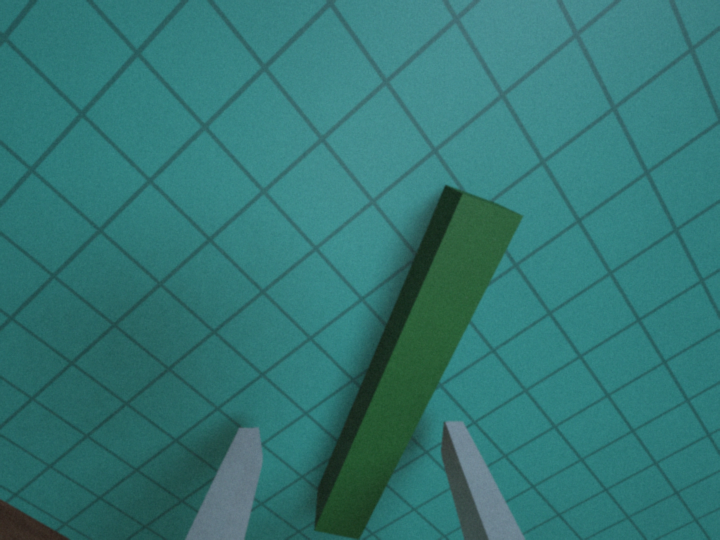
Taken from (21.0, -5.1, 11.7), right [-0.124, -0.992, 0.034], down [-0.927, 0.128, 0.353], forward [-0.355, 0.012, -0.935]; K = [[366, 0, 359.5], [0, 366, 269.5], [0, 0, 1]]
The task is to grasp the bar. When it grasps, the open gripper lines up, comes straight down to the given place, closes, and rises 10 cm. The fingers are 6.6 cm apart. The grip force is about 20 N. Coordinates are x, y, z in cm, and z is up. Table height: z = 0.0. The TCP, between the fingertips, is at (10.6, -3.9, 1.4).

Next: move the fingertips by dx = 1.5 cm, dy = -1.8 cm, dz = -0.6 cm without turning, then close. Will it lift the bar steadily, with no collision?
Yes
